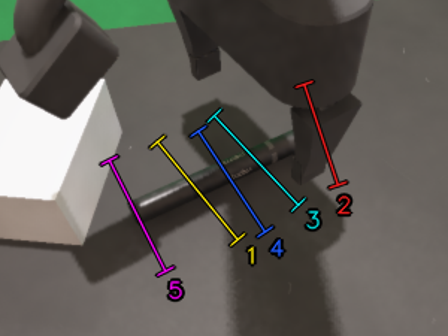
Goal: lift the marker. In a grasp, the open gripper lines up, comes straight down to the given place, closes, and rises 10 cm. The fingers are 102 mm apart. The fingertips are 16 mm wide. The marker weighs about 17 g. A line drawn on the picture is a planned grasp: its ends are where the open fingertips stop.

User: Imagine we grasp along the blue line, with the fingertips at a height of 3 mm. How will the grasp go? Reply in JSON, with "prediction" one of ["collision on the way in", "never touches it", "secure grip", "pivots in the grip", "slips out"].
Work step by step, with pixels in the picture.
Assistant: Open fingertips: [198, 131] and [265, 231]
Way in: clear.
The fingers overlap it by 14 mm from their tips.
Width at the pads: 16 mm
Once gripped, the pads press on it head-on.
Weight: about 17 g
Center of mass: [227, 171], 1 mm horizontally from the middle of where it's gripped
The pads can hold that.
Answer: {"prediction": "secure grip"}
